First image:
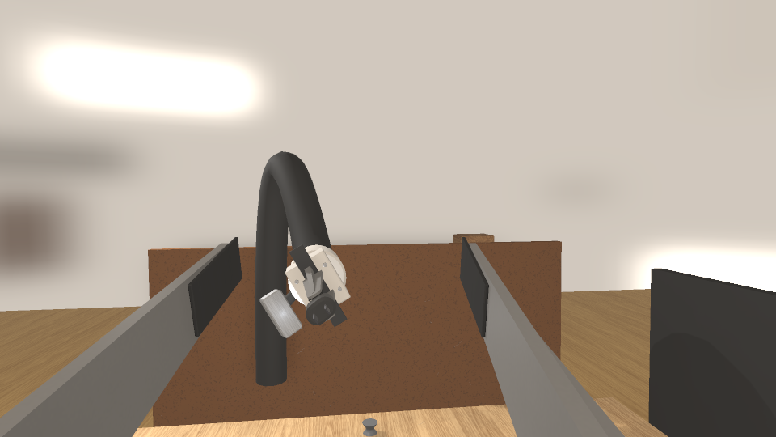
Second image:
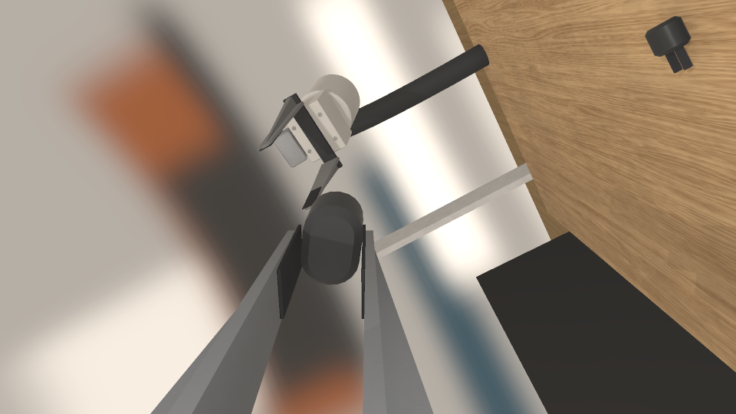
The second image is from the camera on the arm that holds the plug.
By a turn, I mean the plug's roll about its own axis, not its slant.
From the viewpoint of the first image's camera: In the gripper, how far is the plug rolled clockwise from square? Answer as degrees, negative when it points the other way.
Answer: -7

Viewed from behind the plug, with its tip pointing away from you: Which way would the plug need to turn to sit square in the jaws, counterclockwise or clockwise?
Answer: Counterclockwise

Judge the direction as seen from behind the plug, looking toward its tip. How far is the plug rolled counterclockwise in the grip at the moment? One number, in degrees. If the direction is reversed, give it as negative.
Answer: -7

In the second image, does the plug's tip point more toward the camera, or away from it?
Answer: Away

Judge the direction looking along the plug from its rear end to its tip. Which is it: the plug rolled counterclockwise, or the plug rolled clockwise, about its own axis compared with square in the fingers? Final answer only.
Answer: Clockwise
